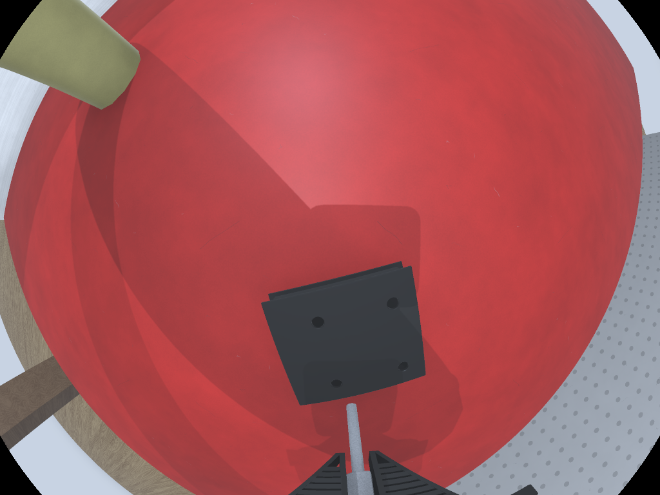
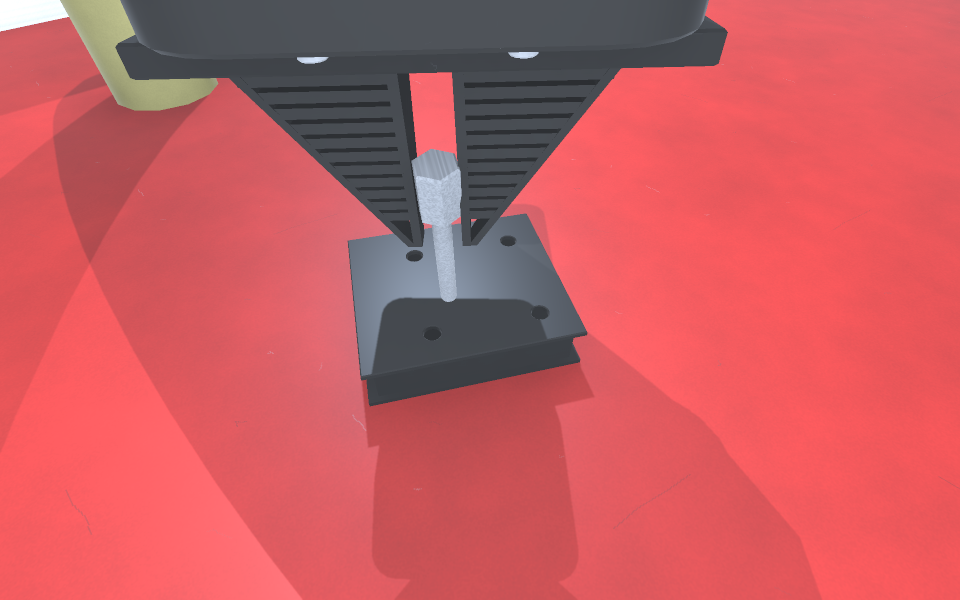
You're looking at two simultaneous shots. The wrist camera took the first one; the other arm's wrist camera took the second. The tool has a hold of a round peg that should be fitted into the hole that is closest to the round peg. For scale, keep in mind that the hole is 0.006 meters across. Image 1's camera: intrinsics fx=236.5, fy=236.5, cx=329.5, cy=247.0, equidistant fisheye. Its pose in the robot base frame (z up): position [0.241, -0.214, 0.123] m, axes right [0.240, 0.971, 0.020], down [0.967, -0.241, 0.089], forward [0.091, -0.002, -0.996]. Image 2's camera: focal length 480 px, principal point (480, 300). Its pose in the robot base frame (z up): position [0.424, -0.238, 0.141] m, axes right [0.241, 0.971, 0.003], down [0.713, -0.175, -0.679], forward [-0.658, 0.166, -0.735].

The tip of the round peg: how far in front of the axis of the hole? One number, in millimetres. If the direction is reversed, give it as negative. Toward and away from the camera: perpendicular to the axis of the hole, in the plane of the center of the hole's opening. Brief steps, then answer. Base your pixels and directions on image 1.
Image 1: leading end at (351, 406), hole at (336, 384)
Image 2: leading end at (448, 295), hole at (432, 332)
Let g be the gap along the axis, d the offset away from image 1's camera, and s the offset to the right in image 1
s ≈ 6.2 mm
In image 1 it looks 11.8 mm out along the axis: 0.62 g + 0.78 d - 0.03 s = 11.8
In image 2 it looks 10.7 mm out along the axis: 0.63 g - 0.77 d - 0.04 s = 10.7
Solving: g = 18.3 mm, d = 0.8 mm
Final answer: -0.8
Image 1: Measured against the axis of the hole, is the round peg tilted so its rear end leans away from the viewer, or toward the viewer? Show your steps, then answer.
If it were straight, the round peg would be seen about 44° from end-on
It's seen about 55° from end-on
Its rear end leans 55 - 44 = 11° away from the viewer, so its leading end points toward the viewer
Final answer: away
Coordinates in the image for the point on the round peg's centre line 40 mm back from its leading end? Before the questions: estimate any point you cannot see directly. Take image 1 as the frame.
(359, 481)
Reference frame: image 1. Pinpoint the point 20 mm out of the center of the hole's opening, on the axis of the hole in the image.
(338, 408)
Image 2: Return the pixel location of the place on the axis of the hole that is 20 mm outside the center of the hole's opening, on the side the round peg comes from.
(427, 290)
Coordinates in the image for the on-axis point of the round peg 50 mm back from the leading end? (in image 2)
(436, 169)
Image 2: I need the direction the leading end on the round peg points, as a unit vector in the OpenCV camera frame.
[0.00, 0.53, 0.85]
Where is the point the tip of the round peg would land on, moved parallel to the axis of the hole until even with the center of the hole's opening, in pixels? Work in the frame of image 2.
(451, 333)
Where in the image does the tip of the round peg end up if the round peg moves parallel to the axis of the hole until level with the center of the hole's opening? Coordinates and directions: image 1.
(348, 384)
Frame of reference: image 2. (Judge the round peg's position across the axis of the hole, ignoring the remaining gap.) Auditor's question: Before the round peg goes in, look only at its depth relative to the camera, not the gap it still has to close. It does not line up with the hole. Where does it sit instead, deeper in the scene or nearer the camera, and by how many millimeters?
Nearer the camera, 0.9 mm
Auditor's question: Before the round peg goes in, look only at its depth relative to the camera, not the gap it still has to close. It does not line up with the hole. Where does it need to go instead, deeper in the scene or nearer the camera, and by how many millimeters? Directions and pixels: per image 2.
Deeper in the scene, 0.9 mm
